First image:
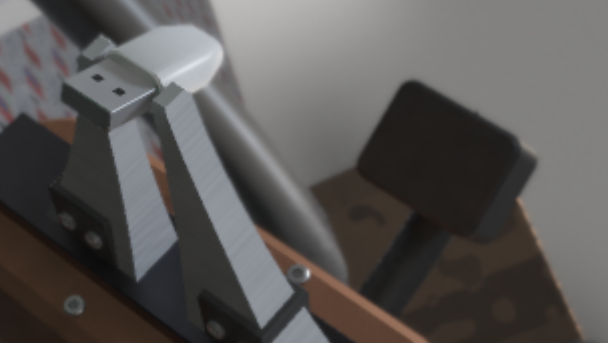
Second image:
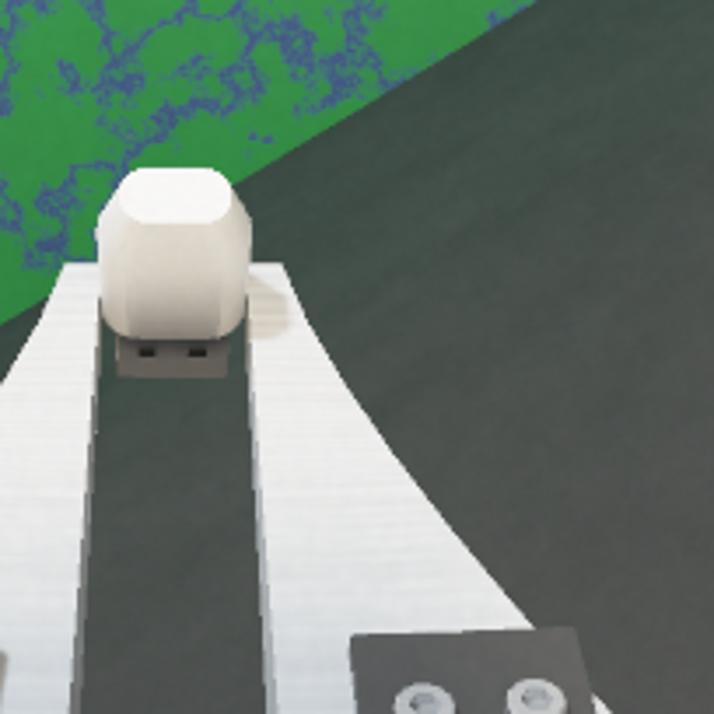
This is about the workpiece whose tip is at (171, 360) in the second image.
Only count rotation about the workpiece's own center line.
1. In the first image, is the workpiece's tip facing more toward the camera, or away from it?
Toward

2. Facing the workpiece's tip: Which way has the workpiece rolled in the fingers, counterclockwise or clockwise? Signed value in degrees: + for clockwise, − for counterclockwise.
0
